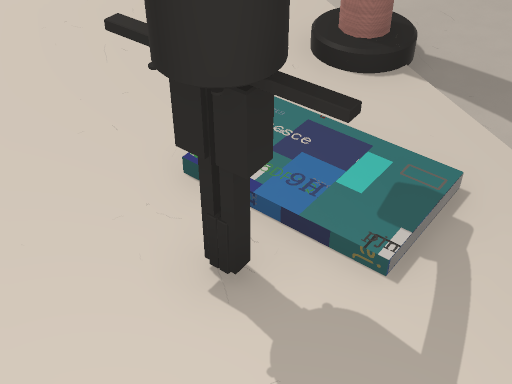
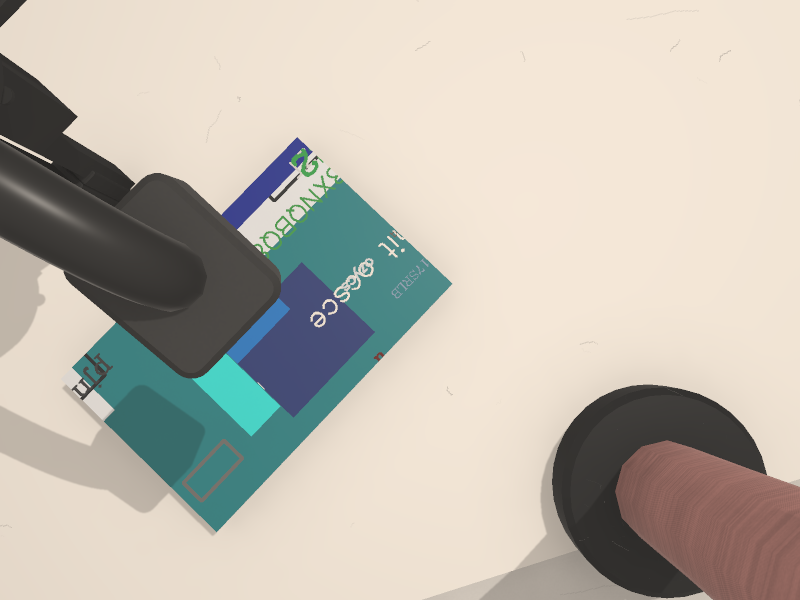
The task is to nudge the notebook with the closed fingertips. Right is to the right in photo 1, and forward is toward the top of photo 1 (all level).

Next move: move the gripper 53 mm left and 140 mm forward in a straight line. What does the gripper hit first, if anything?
The notebook
